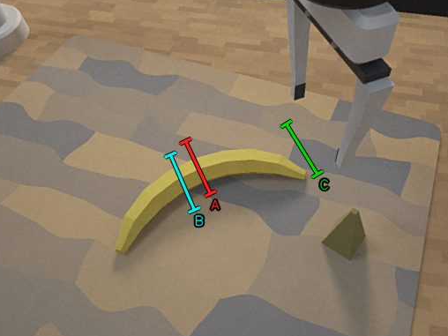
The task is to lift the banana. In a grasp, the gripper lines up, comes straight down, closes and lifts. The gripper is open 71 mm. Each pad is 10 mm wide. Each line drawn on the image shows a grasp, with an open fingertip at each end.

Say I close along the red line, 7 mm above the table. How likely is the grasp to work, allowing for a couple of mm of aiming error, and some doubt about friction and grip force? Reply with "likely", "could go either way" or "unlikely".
likely
